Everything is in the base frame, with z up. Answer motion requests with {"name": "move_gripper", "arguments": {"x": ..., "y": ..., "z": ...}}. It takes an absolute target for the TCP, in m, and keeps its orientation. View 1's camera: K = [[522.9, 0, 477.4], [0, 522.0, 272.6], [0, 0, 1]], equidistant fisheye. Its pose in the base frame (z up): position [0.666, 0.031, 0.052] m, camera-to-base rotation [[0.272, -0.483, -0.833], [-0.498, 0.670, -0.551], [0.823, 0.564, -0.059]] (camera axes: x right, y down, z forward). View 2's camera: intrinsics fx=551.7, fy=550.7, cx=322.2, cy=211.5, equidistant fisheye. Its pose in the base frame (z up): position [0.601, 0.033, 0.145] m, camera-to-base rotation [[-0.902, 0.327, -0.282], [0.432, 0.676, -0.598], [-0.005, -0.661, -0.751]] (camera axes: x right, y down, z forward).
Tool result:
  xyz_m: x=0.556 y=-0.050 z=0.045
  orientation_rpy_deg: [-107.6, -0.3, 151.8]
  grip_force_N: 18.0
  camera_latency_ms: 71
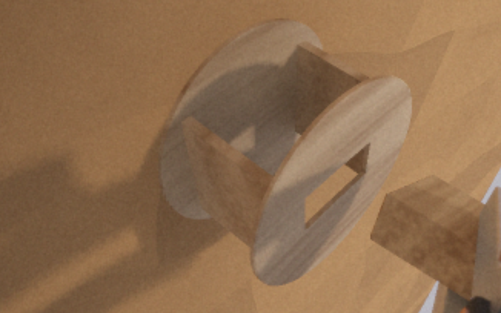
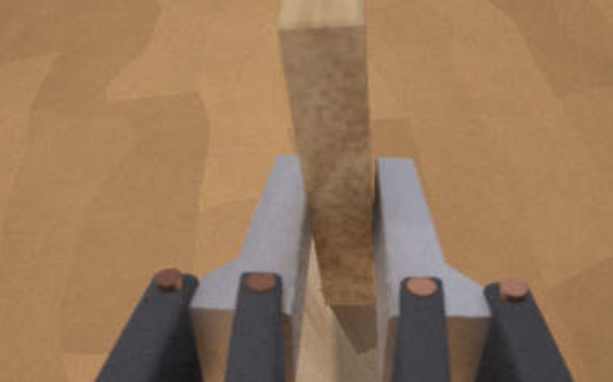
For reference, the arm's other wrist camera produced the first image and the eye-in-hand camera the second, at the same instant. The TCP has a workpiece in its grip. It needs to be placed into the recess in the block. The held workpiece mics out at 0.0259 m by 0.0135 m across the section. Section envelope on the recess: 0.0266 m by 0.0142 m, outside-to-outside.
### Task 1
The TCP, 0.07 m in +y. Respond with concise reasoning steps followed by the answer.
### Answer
Now at x=0.556 y=-0.050 z=0.045
Move by x=0.000 y=0.070 z=0.000
x: 0.556 + 0.000 = 0.556
y: -0.050 + 0.070 = 0.020
z: 0.045 + 0.000 = 0.045
Answer: {"name": "move_gripper", "arguments": {"x": 0.556, "y": 0.020, "z": 0.045}}

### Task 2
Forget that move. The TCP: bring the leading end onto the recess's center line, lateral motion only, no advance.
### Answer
{"name": "move_gripper", "arguments": {"x": 0.555, "y": -0.044, "z": 0.045}}
